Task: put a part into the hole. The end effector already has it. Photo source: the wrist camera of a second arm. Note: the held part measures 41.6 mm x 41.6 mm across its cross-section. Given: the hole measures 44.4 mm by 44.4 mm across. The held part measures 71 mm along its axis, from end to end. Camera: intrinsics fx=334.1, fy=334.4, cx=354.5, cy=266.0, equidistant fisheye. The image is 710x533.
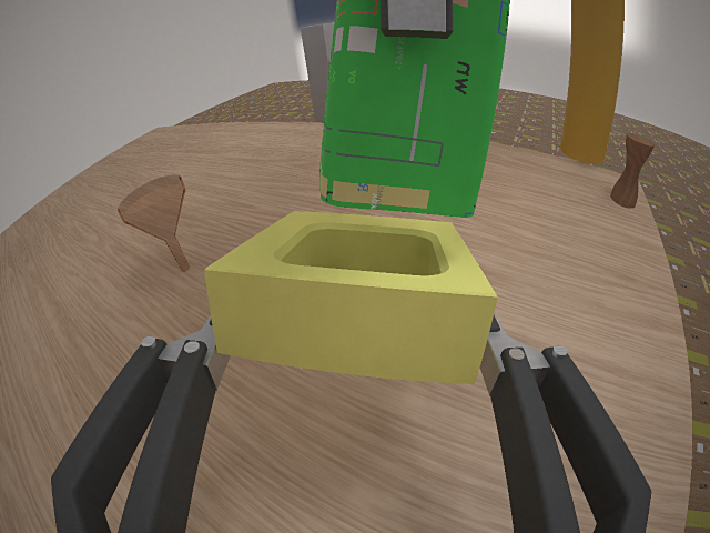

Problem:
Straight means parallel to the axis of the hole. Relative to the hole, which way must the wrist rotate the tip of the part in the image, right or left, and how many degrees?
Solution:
Right, 4 degrees
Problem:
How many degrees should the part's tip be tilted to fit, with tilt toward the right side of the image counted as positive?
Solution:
4°
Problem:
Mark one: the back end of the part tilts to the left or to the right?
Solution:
right
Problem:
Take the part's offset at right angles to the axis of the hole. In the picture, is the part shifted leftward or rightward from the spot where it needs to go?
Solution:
It's shifted rightward.
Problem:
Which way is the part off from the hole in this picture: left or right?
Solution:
right
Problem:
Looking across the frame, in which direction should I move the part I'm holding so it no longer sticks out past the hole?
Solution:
To the left.
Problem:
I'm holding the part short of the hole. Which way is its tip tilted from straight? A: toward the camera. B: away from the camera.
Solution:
B
